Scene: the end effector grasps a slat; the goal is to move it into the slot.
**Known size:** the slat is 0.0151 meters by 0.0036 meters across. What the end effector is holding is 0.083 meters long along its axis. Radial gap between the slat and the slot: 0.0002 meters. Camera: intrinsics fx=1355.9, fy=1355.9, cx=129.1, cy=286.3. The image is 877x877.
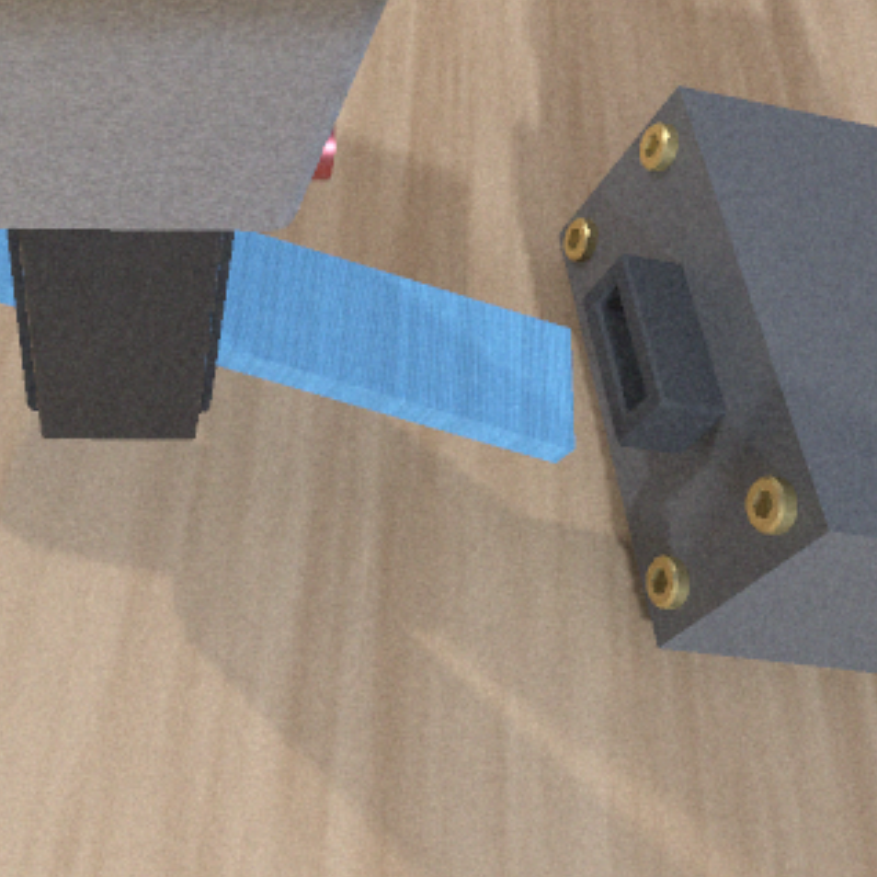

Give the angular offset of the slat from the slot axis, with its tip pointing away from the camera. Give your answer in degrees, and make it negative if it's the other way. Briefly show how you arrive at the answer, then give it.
If it were straight, the slat would be seen about 60° from end-on
It's seen about 63° from end-on
Its back end leans 63 - 60 = 3° away from the camera, so its tip points towards the camera
Final answer: -3
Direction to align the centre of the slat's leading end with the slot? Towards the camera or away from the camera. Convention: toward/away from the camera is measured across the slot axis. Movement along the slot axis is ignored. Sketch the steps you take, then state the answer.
Tip at [564, 395], slot at [619, 347]
Gap along the axis ≈ 10.0 mm
Pushed straight in, it lands at [646, 407]
Its miss has a component of 36.4 px towards the camera
Scale that way ≈ 5.03 px/mm
Offset = 36.4 / 5.03 = 7.2 mm
Final answer: Away
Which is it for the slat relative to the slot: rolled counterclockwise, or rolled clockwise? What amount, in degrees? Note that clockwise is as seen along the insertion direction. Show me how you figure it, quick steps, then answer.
Across its tip, its midline runs from [563, 336] to [566, 457]
Matched to the slot, that would run from [559, 340] to [570, 454]
So it's rolled about 5° clockwise
Final answer: 5 deg clockwise
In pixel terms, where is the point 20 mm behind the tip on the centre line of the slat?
[396, 345]
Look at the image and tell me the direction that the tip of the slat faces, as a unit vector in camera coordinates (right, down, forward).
[0.95, 0.28, 0.16]
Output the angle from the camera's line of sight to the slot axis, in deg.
59
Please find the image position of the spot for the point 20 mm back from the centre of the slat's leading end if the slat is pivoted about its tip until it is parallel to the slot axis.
[393, 369]
